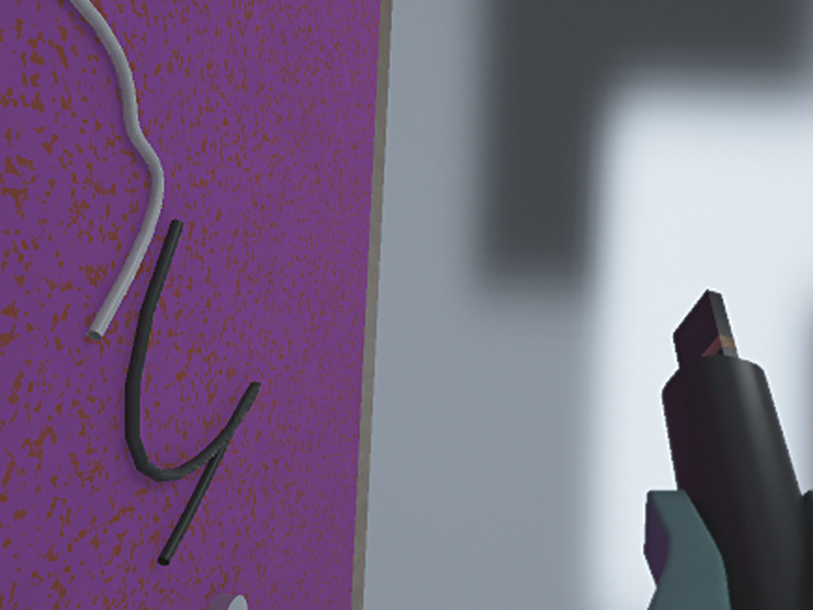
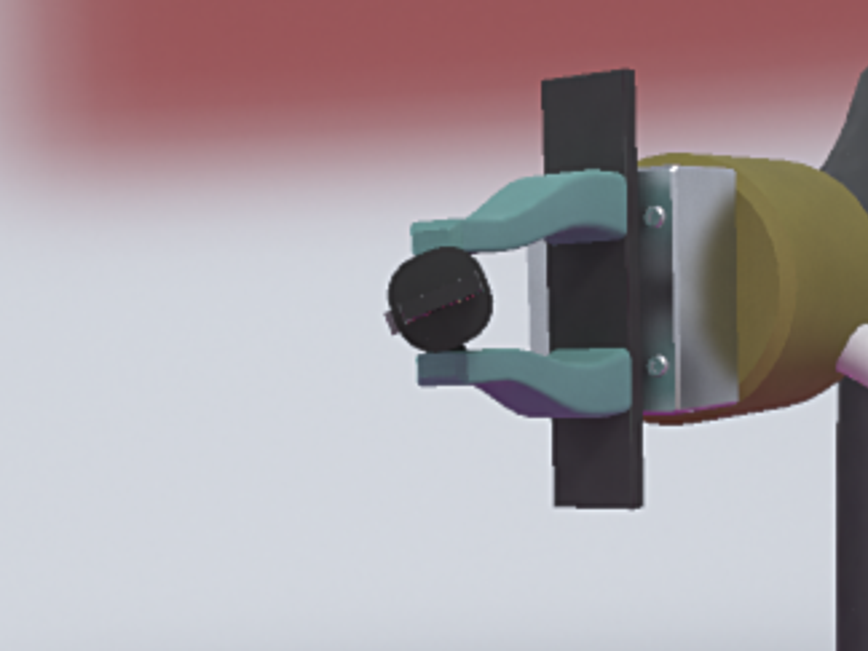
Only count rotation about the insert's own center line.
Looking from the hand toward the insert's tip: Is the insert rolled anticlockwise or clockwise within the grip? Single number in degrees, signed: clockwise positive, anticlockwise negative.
19
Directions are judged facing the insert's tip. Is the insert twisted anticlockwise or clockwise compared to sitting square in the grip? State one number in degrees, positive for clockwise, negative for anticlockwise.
-19
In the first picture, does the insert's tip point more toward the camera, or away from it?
Away
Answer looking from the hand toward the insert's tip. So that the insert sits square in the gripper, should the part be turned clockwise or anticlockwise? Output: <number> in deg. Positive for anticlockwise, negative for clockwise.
19
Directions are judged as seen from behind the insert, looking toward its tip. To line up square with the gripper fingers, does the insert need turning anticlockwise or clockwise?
Anticlockwise
